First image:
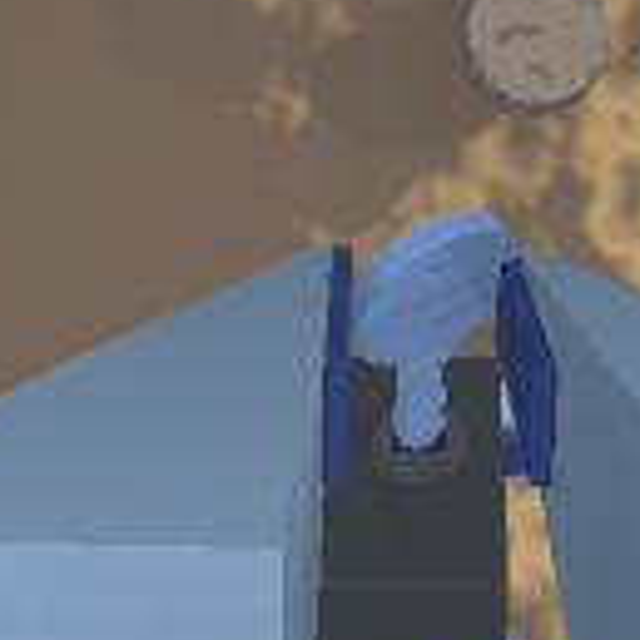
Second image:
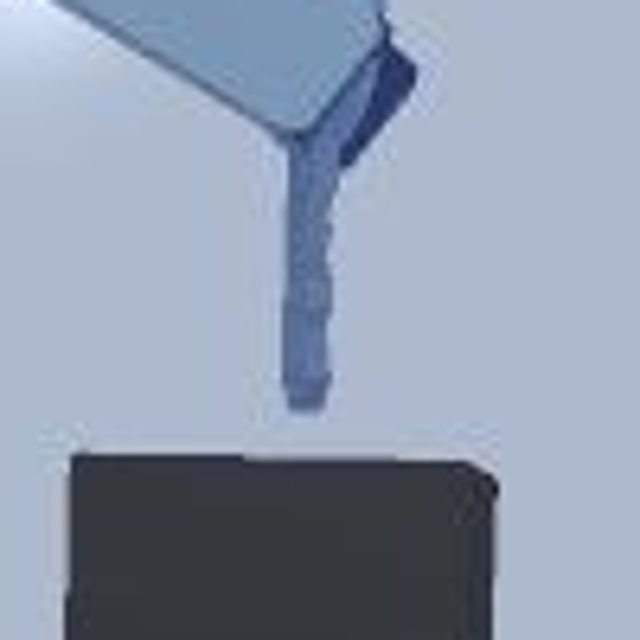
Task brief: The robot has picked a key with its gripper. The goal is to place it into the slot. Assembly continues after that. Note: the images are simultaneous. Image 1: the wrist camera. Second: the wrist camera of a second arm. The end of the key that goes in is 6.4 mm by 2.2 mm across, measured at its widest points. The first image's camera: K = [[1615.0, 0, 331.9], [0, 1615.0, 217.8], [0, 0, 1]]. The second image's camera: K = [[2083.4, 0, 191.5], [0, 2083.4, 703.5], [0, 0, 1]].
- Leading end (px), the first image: (419, 439)
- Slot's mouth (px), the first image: (419, 440)
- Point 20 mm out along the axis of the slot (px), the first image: (416, 356)
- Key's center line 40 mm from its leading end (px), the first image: (434, 248)
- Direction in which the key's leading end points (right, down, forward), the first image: [0.00, 0.62, 0.78]
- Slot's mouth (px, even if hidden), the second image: (329, 463)
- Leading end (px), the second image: (305, 413)
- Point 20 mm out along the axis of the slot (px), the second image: (338, 228)
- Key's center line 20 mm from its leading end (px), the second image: (313, 175)
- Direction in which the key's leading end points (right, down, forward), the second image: [-0.03, 0.99, 0.13]
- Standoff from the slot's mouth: 4.3 mm
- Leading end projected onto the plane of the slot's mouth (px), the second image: (303, 463)
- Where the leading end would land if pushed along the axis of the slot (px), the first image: (420, 456)
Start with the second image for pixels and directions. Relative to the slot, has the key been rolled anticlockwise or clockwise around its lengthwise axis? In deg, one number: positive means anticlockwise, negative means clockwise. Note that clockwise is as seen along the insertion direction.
+31
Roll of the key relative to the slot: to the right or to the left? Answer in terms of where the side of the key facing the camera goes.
Right
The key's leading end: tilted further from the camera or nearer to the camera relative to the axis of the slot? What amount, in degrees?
Further, 3°
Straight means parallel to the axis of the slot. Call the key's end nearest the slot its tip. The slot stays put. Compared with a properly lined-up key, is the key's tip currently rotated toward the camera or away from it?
The tip is rotated 3° away from the camera.
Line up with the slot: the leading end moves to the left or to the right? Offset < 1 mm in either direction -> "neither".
Right
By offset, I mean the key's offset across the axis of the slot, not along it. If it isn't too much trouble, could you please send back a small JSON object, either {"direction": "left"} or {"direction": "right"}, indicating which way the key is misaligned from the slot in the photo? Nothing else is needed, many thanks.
{"direction": "left"}
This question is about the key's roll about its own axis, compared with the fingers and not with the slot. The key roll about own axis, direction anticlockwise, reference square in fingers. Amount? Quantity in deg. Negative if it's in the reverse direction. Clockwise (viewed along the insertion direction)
+31
